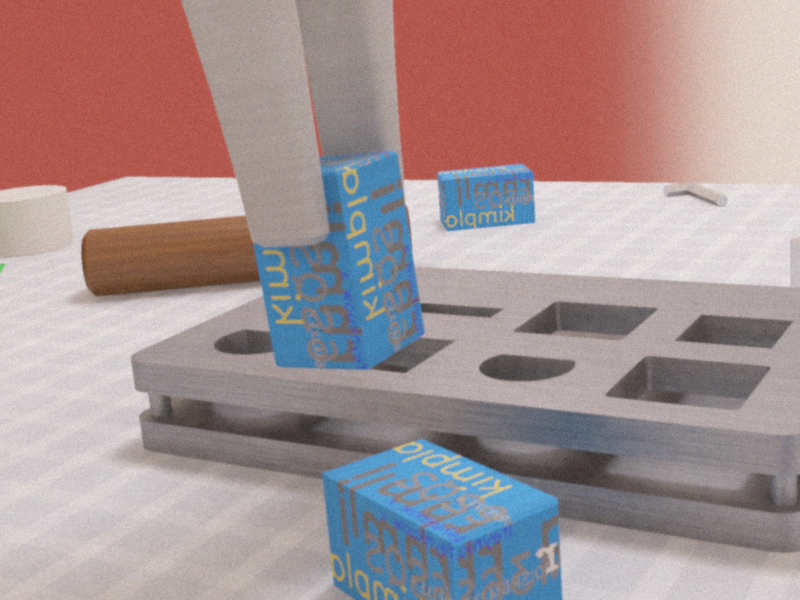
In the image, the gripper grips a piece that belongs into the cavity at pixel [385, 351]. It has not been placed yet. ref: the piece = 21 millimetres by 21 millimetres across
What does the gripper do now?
Tilt the piece's back end 4.1° right, pivoting on its tip. Shift the piece 7 mm right and 30 mm farther from the camera. Then guide it straight in.
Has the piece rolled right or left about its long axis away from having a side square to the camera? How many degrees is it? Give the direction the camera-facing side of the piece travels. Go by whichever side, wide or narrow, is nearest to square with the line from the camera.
35.4° left
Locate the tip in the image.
[351, 351]
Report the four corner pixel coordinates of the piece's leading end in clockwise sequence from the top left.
[280, 367], [337, 335], [421, 336], [368, 370]
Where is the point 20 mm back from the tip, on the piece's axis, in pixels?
[334, 251]
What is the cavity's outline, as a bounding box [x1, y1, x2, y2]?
[312, 332, 455, 373]
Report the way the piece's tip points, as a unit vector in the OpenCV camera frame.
[0.15, 0.96, 0.24]
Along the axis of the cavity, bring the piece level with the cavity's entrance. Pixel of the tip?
[356, 400]
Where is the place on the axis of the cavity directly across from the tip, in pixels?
[381, 308]
